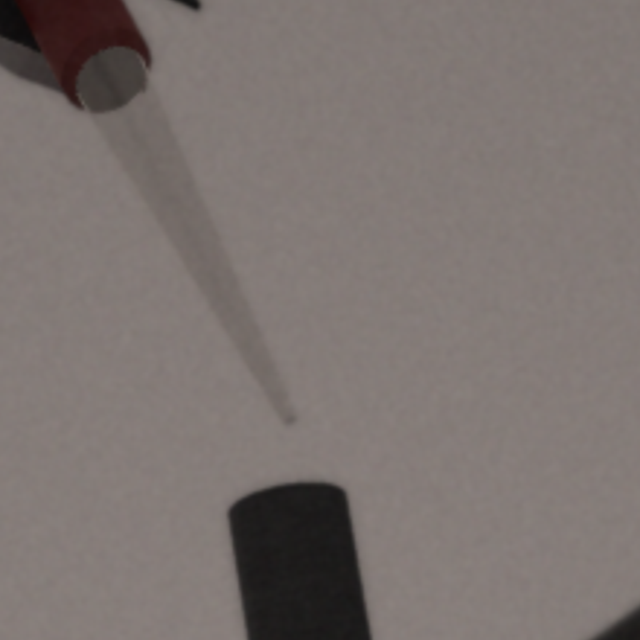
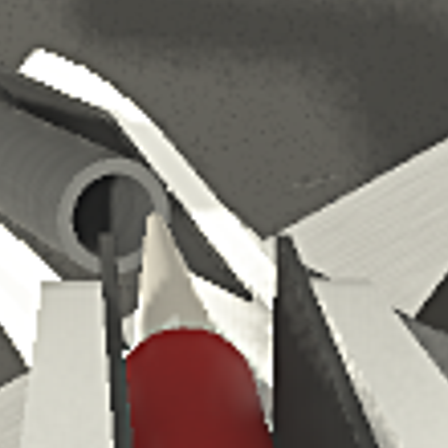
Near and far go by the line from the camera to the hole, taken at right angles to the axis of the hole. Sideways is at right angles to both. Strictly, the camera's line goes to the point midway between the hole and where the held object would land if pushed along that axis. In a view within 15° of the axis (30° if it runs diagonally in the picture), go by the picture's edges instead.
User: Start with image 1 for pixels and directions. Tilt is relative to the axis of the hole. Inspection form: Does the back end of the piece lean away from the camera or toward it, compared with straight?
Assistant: The back end leans 8.9° away from the camera.
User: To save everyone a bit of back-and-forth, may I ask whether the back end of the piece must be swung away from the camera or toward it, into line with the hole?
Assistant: Toward
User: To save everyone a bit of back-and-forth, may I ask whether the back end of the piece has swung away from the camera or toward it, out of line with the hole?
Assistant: Away
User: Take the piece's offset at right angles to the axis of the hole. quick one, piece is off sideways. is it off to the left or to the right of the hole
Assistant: to the right
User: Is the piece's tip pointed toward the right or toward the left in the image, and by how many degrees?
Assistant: Toward the right, 16.1°
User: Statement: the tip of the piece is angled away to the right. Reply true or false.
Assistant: true
